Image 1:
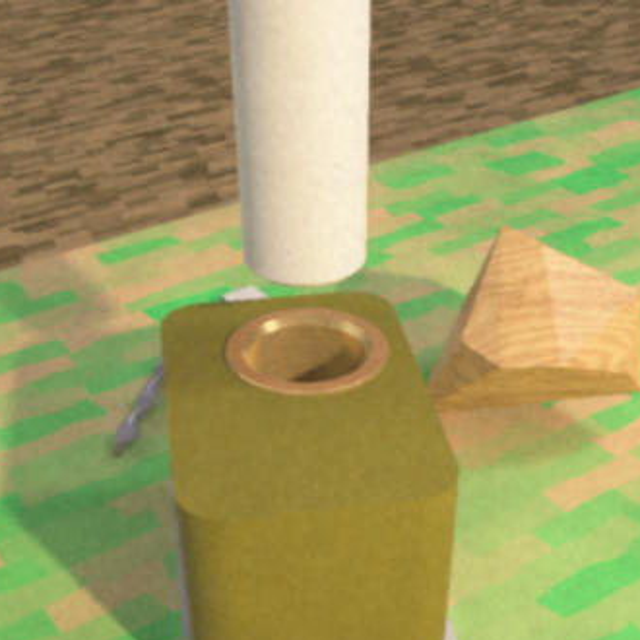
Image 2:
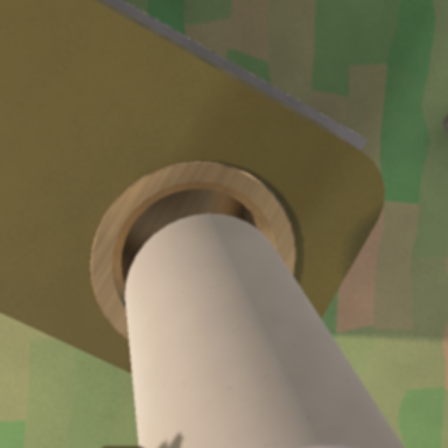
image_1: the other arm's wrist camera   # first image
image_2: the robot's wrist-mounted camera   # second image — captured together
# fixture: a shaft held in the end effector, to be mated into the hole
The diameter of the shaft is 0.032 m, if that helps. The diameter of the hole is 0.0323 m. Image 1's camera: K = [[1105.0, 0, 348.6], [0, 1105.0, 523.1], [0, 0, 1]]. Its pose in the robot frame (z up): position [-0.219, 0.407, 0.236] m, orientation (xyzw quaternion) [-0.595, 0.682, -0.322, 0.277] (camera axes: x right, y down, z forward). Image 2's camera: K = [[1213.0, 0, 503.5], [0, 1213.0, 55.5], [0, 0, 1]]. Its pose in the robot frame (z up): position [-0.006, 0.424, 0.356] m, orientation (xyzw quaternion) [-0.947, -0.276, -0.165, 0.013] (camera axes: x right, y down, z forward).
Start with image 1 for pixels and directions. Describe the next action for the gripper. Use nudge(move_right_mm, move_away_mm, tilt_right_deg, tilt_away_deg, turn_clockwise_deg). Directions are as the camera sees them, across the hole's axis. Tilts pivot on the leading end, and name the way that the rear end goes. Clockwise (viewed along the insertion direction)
nudge(0.1, 0.0, 0, 0, 0)
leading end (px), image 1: (304, 262)
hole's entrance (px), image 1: (307, 347)
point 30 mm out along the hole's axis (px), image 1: (304, 246)
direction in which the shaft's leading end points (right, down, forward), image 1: [0.00, 0.77, 0.64]
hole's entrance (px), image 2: (196, 260)
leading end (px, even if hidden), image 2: (206, 288)
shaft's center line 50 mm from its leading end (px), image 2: (231, 362)
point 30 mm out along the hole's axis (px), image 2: (207, 294)
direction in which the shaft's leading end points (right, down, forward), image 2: [-0.32, -0.07, 0.95]
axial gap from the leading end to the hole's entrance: 25.6 mm
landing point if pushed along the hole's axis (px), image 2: (196, 260)
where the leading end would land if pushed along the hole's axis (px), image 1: (306, 347)
